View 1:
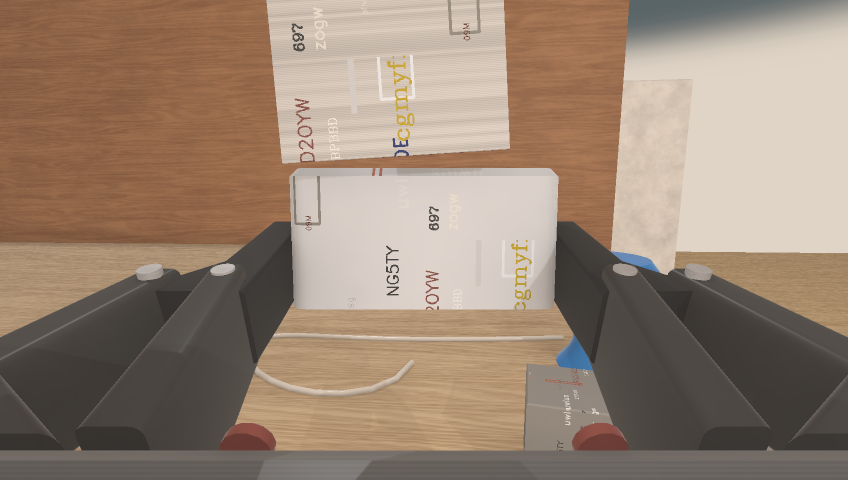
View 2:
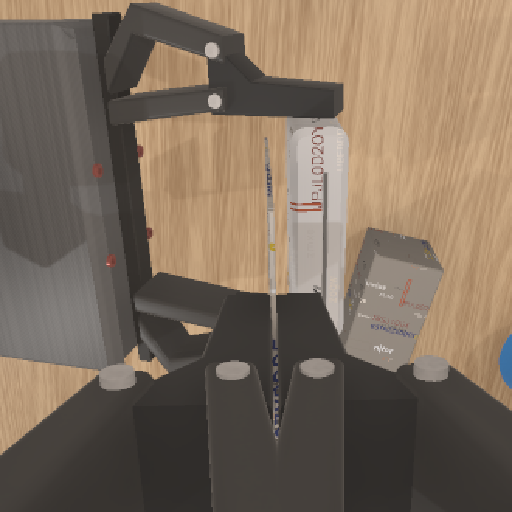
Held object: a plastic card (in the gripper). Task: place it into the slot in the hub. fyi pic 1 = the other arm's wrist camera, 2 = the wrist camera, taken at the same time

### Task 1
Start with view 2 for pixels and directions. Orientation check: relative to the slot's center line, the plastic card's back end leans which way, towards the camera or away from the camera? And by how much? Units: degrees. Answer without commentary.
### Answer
Towards, 4°

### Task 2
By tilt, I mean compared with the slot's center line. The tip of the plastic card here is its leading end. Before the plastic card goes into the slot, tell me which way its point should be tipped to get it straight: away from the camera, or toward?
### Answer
Toward

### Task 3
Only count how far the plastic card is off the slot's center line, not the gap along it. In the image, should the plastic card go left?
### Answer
No

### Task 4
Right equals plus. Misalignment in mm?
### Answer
-16.0 mm

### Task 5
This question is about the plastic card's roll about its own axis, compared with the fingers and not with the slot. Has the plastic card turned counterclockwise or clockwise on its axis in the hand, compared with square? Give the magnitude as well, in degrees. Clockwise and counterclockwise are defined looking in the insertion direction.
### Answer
0°

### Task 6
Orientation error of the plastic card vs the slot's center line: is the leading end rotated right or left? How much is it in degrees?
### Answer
Left, 1°

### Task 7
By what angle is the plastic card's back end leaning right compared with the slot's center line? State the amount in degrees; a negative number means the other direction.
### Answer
+1

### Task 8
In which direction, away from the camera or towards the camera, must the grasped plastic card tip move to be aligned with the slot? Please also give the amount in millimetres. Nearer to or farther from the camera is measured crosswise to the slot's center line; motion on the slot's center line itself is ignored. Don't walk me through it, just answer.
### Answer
Away, 13.4 mm

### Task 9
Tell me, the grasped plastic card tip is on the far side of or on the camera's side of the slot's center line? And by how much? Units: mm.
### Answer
Camera's side, 13.4 mm
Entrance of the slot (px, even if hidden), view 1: (440, 170)
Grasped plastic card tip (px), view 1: (396, 156)
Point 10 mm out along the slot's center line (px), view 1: (440, 134)
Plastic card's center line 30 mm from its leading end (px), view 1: (386, 24)
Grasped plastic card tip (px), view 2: (268, 227)
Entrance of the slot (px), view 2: (324, 257)
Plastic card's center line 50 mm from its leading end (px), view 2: (271, 286)
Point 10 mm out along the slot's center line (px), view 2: (327, 270)
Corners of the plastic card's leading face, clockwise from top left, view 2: (264, 142), (268, 142), (272, 303), (269, 303)
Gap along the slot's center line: 2.0 mm
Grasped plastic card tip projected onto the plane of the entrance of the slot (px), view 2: (268, 225)
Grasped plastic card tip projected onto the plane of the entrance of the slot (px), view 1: (396, 164)

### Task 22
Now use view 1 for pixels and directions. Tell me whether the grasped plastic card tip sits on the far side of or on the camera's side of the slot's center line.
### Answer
Camera's side
